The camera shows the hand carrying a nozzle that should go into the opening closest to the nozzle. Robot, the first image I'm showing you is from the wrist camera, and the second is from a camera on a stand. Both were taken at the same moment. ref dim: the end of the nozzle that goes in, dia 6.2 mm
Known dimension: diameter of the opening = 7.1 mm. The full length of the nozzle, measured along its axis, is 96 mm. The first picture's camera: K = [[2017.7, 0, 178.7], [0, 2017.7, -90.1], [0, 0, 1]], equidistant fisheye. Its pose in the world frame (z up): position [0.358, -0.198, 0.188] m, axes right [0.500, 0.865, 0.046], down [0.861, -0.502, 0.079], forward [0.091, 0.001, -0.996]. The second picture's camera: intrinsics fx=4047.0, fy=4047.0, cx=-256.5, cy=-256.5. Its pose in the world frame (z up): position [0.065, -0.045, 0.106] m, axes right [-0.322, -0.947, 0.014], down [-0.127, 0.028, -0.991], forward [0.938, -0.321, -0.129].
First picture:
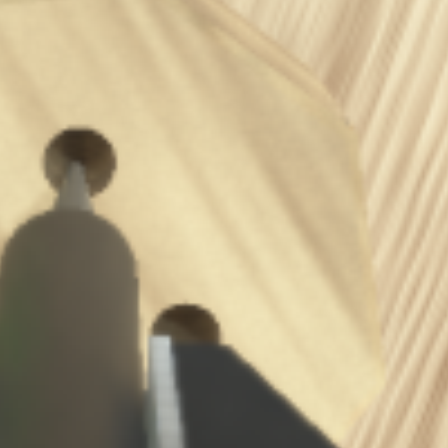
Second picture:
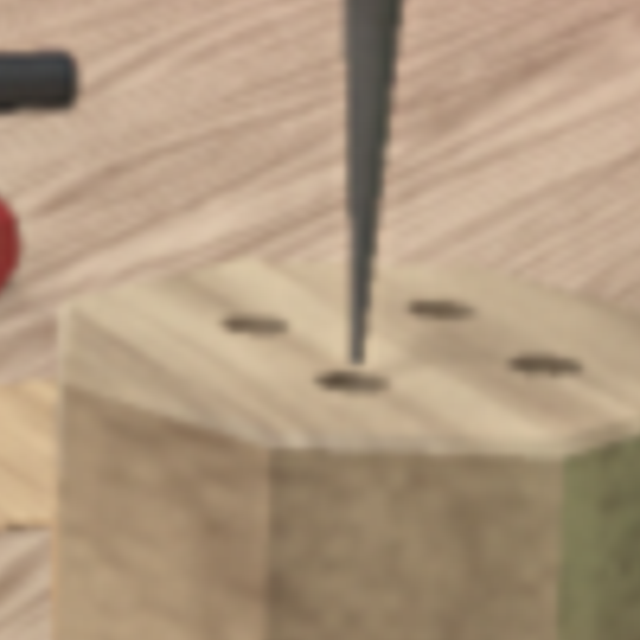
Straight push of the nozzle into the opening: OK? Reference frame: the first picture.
Yes. It's lined up and straight, so guide it straight in.
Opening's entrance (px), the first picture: (79, 163)
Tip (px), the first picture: (75, 168)
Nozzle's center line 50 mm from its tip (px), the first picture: (65, 313)
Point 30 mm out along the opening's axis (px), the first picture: (78, 238)
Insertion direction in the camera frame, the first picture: [-0.05, -0.08, 1.00]
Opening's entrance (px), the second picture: (352, 382)
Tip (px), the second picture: (356, 363)
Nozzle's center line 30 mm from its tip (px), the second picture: (371, 46)
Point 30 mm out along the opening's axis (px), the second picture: (363, 65)
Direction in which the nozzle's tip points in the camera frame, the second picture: [-0.03, 0.99, 0.13]
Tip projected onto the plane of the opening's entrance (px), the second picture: (356, 382)
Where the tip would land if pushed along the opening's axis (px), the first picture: (75, 164)
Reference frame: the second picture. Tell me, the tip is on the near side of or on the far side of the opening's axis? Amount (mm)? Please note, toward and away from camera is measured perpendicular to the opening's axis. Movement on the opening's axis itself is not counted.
Far side, 0.1 mm
